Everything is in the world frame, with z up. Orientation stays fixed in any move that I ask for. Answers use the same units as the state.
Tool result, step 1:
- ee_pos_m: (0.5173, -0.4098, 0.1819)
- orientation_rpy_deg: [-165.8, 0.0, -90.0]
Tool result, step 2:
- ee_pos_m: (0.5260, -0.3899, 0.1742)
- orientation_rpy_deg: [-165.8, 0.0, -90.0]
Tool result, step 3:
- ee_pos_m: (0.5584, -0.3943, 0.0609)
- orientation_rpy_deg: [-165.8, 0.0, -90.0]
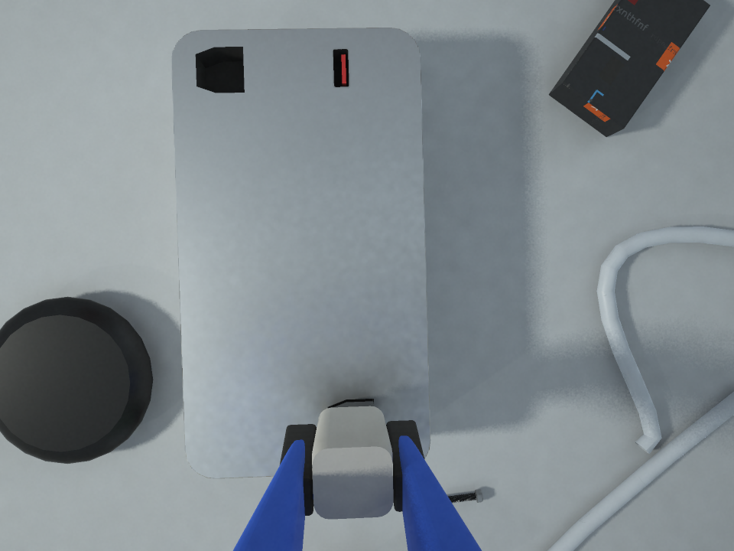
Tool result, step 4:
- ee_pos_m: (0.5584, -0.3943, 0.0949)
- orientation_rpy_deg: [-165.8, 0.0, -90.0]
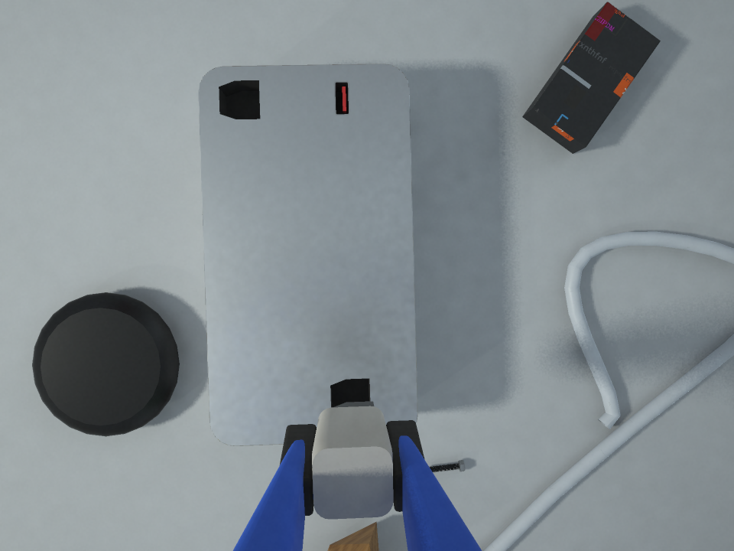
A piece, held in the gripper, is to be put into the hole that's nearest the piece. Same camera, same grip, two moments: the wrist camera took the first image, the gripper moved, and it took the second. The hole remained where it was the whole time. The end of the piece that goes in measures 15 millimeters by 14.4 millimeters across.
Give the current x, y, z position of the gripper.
(0.5584, -0.3943, 0.0949)
